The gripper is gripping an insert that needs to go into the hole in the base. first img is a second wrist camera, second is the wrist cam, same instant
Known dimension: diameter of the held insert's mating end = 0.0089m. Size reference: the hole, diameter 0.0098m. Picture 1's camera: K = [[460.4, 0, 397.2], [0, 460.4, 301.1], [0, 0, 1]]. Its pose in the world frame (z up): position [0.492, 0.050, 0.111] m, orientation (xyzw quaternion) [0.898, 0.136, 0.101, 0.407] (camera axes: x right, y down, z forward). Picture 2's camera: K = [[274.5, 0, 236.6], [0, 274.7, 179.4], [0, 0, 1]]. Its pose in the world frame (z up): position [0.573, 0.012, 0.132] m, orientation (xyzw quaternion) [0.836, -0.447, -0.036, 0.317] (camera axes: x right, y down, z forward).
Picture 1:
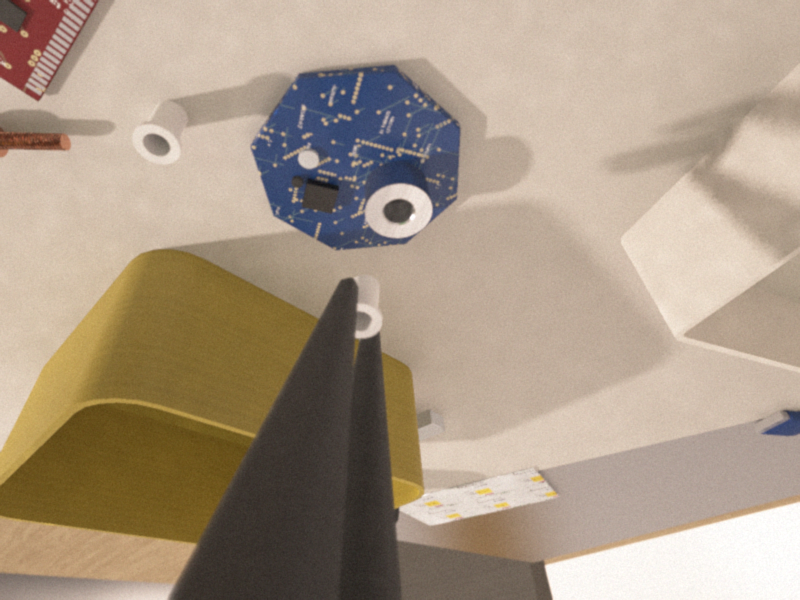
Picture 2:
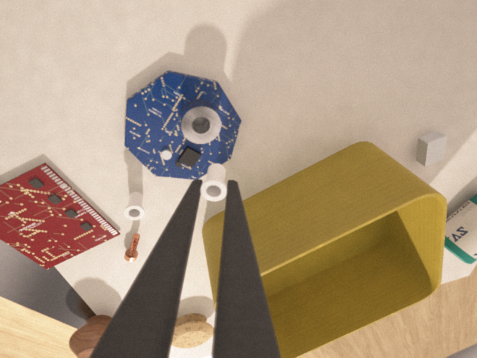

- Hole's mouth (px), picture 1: (398, 212)
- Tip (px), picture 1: (364, 287)
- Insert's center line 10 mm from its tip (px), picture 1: (362, 307)
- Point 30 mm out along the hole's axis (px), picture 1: (406, 279)
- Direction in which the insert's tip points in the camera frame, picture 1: [0.02, -0.59, 0.81]
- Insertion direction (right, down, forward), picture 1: [-0.07, -0.76, 0.65]
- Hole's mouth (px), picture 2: (201, 125)
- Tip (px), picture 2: (216, 170)
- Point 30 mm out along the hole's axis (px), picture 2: (209, 152)
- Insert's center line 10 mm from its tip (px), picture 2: (215, 182)
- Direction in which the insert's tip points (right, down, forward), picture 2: [0.02, -0.59, 0.81]
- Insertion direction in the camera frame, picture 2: [-0.22, -0.56, 0.80]
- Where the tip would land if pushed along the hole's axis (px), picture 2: (209, 147)
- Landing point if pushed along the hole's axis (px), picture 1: (363, 233)
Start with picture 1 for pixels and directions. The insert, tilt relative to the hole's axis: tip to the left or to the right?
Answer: Right
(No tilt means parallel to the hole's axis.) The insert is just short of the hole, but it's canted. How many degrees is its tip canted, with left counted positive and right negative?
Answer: -5°
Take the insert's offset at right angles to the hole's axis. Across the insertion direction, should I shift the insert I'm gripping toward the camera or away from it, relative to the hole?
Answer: I should shift it toward the camera.
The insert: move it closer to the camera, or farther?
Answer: Closer
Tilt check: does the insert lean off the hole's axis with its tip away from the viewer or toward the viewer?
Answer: Away
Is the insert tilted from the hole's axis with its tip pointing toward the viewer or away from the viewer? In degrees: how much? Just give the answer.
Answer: Away, 13°
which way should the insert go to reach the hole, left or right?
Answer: right
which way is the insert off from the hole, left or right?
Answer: left
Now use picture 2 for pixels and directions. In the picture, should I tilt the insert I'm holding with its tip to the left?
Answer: Yes
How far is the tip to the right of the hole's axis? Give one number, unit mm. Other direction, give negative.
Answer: 0.9
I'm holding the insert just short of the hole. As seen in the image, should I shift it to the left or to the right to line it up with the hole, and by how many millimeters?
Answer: To the left, 0.9 mm
